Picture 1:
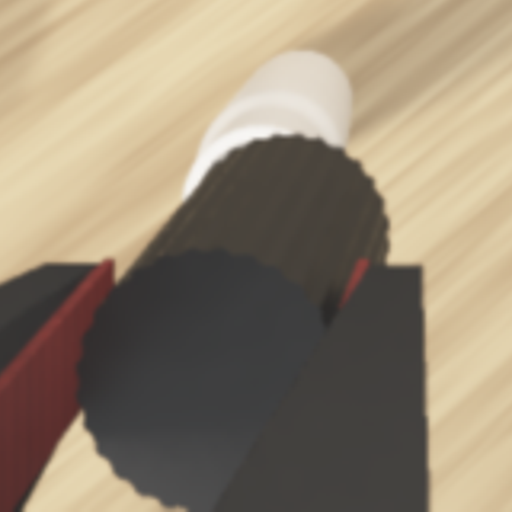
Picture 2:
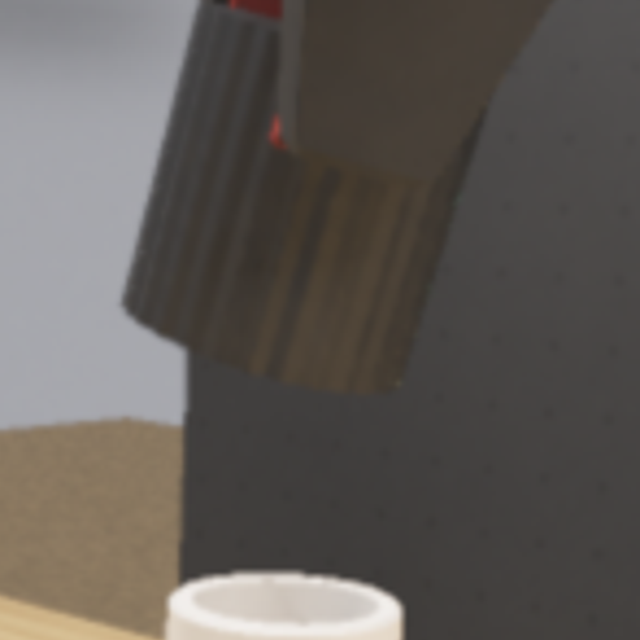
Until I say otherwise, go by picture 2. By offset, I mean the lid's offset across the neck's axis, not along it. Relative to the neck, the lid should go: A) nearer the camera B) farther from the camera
A
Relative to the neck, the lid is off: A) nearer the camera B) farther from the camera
B
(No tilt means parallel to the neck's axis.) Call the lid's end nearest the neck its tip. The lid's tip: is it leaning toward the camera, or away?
away
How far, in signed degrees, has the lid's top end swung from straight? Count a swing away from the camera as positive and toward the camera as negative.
-8°
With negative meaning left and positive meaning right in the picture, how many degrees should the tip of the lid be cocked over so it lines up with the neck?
13°
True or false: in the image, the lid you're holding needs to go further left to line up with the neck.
False
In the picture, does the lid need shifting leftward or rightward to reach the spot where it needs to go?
It needs shifting rightward.
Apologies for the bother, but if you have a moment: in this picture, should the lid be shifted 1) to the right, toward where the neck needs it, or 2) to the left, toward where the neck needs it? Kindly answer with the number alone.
1
